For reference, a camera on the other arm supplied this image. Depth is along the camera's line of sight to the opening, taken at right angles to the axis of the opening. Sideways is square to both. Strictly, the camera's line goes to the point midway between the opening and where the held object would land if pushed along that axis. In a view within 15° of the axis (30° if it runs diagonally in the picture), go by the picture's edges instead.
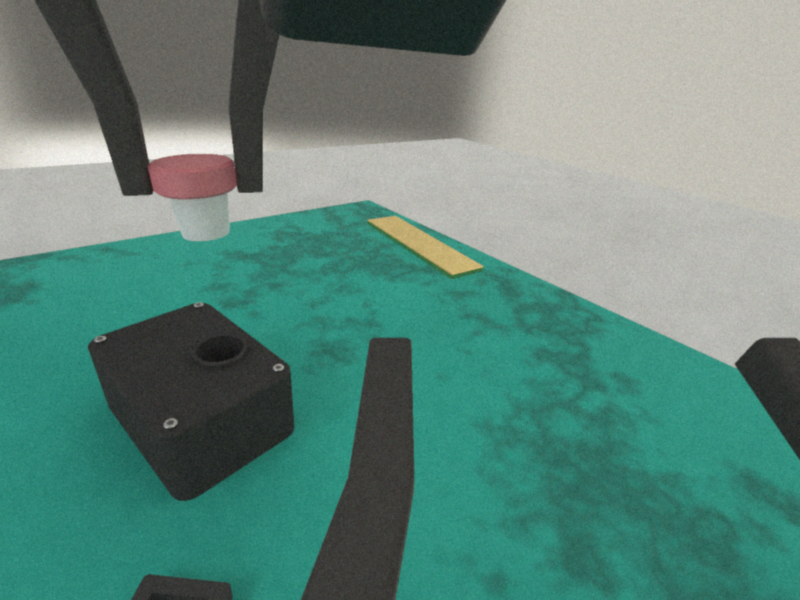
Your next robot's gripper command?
Tilt the grasped stopper's back end 2 degrees to the right, pivoting on its leading end. Shift the grasped stopper 2 mm to the left and 5 mm away from the viewer. Then guide it straight in.
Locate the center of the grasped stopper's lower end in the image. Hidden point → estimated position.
x=206, y=232
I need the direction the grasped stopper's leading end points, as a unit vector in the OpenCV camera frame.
[-0.03, 0.87, 0.48]
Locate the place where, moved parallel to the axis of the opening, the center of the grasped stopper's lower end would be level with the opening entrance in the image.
x=225, y=354
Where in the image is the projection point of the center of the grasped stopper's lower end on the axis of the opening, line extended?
x=200, y=228
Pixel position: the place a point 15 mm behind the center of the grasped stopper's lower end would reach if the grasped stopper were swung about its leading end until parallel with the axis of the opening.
x=199, y=192
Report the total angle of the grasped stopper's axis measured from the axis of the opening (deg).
2
